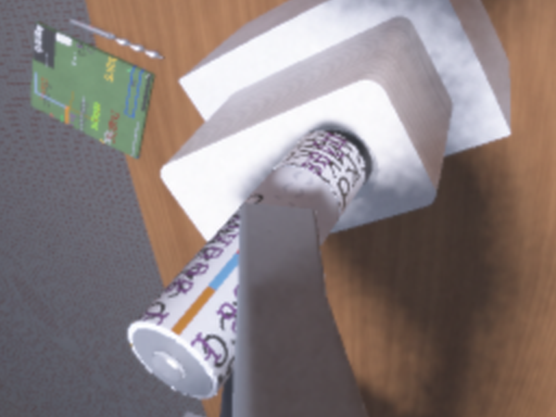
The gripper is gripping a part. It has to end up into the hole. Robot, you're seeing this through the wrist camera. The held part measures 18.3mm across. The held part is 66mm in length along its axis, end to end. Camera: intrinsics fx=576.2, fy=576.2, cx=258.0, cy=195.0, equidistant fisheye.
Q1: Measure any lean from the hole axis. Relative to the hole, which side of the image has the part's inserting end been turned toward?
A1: Right
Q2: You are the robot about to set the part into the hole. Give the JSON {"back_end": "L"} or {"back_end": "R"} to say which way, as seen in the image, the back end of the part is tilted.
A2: {"back_end": "L"}
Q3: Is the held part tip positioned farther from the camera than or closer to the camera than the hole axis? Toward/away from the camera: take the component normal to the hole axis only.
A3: Closer
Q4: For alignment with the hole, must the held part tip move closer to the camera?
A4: No
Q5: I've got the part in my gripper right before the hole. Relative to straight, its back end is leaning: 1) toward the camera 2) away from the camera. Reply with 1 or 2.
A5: 2
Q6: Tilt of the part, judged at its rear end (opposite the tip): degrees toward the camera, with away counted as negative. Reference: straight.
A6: -4°
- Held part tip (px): [330, 163]
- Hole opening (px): [335, 165]
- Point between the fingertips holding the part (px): [268, 256]
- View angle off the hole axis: 36°
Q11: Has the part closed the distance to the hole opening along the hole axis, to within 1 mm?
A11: No
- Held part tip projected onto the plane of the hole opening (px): [342, 140]
